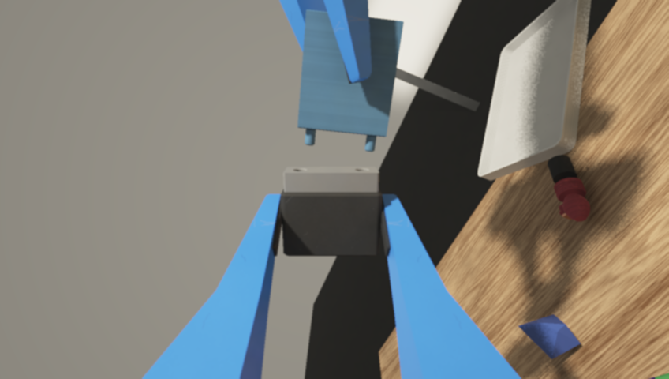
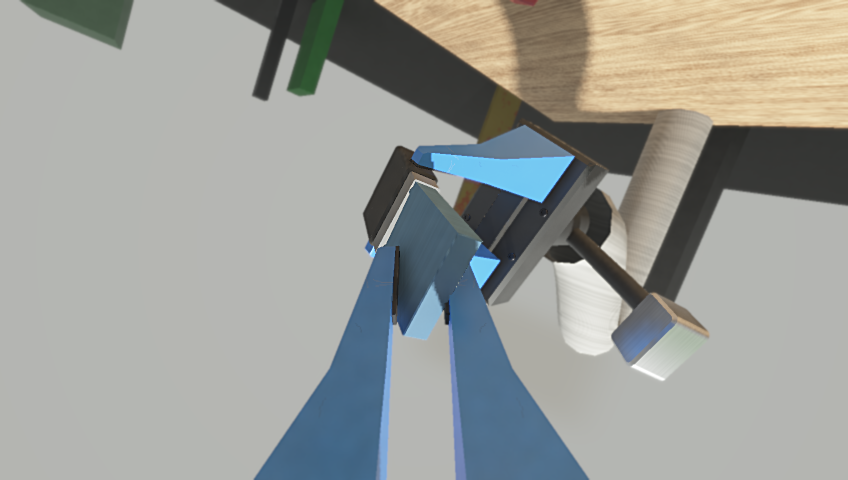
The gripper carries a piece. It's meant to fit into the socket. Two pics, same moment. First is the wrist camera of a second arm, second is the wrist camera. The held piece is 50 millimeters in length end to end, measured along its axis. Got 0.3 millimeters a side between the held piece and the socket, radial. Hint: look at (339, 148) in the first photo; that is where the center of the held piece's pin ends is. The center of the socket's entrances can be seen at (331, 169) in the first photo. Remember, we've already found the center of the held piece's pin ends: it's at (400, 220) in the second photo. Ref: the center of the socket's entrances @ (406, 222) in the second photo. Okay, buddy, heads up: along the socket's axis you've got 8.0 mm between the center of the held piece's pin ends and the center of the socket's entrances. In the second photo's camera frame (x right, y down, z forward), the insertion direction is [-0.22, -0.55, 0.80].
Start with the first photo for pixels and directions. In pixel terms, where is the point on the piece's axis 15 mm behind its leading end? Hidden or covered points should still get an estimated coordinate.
(343, 112)
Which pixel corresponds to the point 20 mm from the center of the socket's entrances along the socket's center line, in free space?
(331, 120)
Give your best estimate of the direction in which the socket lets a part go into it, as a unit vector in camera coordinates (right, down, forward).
[0.00, 0.96, 0.28]
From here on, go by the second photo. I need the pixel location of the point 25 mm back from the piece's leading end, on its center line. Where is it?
(417, 249)
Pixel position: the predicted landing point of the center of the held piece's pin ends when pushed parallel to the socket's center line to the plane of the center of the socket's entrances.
(396, 210)
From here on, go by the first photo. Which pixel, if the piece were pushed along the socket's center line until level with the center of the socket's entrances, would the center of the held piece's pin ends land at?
(339, 166)
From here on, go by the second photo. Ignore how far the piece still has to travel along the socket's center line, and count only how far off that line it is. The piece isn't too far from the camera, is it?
No, it isn't.
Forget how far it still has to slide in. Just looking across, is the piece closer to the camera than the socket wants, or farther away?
closer
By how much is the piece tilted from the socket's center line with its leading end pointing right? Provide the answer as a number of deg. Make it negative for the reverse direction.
-5
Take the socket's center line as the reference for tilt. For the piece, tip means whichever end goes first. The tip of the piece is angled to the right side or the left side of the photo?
It is angled to the left side.
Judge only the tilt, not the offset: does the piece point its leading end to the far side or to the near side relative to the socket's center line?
far side
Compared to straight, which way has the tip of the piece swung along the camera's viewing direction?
Away from the camera
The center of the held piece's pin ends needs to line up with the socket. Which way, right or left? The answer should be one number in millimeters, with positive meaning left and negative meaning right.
-2.1
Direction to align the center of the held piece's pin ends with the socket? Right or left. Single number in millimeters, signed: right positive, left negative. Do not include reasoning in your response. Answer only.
2.1
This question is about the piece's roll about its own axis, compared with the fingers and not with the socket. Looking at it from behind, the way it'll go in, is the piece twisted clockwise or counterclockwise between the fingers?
clockwise
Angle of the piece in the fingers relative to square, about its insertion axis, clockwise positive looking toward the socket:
+27°
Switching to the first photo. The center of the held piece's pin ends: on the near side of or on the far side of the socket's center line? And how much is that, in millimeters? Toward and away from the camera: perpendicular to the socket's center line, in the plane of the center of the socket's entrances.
6.8 mm to the far side
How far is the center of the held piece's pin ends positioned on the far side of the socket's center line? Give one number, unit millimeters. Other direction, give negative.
6.8
